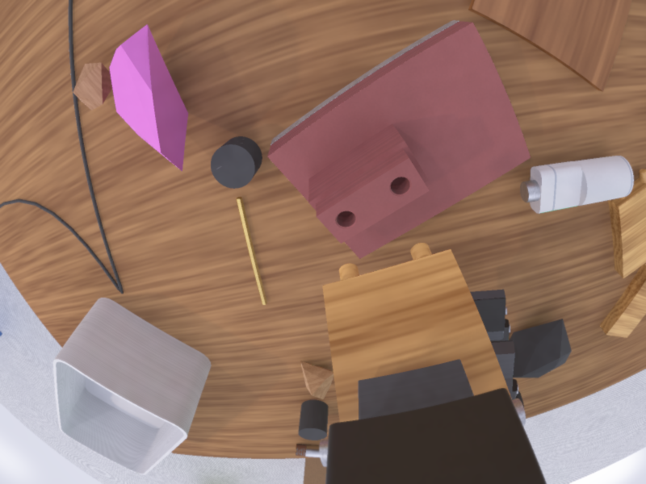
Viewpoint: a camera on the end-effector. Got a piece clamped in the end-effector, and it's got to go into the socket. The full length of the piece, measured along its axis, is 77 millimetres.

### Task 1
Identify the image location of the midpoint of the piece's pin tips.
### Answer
(383, 258)

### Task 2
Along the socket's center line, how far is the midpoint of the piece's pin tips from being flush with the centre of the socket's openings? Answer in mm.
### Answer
24 mm

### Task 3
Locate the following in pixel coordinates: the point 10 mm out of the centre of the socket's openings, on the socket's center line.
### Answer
(377, 218)

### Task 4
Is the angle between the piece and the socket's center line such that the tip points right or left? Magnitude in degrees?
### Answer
left, 1.2°

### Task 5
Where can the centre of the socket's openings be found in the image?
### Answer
(373, 203)

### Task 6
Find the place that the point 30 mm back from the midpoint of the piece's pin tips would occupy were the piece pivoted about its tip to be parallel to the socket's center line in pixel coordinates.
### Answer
(402, 333)

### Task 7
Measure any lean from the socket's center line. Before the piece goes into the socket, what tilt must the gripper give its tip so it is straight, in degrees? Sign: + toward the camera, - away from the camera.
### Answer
-8.8°

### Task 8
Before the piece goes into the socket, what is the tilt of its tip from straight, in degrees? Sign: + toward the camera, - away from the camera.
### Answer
+8.8°

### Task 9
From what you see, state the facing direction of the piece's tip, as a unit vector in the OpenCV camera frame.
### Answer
[-0.10, -0.70, 0.70]

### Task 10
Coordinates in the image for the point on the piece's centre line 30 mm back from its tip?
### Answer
(406, 341)

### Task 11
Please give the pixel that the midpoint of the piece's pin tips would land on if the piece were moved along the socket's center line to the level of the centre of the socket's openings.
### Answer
(372, 217)

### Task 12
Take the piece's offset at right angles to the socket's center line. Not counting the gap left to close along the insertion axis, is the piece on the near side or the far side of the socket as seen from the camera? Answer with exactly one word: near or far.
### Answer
far

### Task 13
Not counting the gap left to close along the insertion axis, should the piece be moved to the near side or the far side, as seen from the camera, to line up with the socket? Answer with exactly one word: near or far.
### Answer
near

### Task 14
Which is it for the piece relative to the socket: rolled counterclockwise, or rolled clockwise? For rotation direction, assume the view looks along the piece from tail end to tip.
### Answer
clockwise

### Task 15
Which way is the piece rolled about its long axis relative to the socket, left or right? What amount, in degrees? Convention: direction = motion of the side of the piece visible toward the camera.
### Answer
right, 18.8°

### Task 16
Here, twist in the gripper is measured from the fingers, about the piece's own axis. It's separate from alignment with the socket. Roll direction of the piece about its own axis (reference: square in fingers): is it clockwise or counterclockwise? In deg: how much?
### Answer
counterclockwise, 2.4°

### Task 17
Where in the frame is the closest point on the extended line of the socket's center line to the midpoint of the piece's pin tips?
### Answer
(384, 242)
